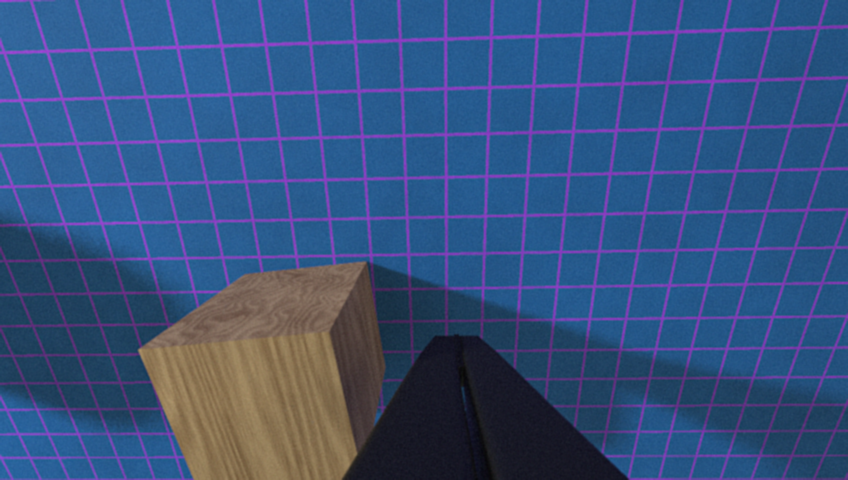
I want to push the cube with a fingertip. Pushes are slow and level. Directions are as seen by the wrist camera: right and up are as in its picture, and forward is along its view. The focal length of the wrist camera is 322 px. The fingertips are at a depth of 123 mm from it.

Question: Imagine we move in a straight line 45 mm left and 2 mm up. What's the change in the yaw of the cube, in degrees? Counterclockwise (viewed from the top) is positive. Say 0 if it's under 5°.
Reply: 7
